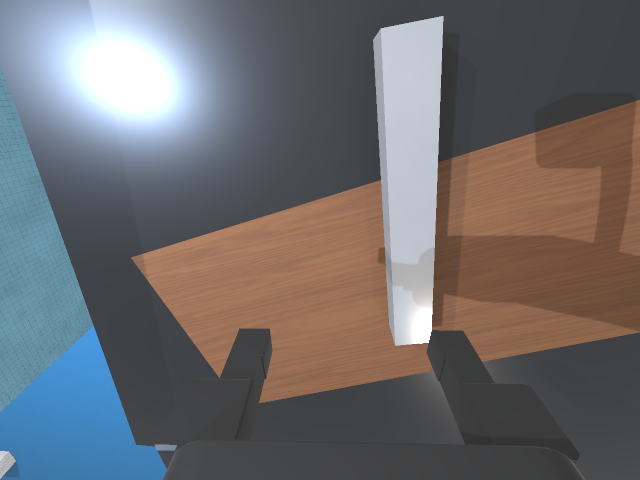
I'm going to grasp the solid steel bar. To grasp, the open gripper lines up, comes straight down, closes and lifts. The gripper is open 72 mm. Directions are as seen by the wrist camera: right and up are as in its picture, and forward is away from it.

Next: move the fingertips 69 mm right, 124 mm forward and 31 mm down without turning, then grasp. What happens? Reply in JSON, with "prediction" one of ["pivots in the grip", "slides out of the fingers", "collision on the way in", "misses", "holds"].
{"prediction": "pivots in the grip"}

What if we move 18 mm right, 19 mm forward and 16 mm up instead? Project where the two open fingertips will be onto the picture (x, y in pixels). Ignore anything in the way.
[311, 296] and [447, 296]

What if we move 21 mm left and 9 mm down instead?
[226, 360] and [383, 362]

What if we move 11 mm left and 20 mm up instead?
[248, 295] and [405, 296]
